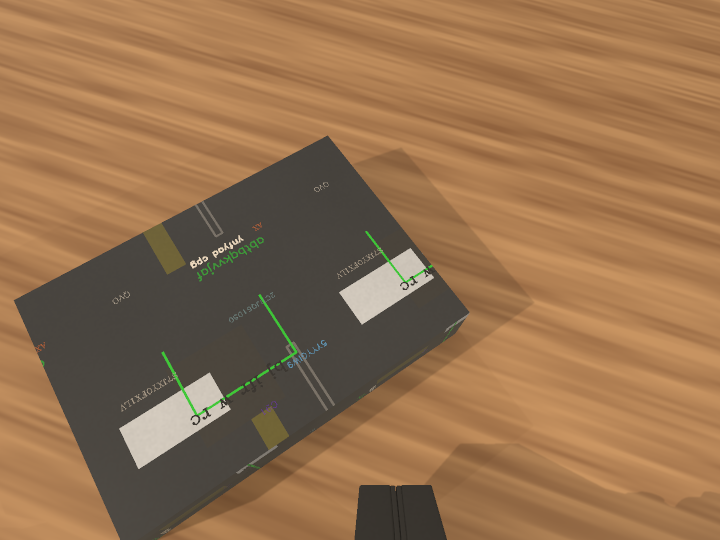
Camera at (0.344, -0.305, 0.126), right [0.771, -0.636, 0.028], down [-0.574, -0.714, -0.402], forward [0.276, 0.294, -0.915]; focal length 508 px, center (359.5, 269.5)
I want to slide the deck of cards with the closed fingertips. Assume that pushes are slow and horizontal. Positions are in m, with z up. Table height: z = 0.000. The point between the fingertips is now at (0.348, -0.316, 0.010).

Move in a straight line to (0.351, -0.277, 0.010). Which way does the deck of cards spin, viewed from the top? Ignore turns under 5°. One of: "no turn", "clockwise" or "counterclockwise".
no turn

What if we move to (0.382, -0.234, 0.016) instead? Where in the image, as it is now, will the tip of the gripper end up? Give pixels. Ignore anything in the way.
(285, 157)
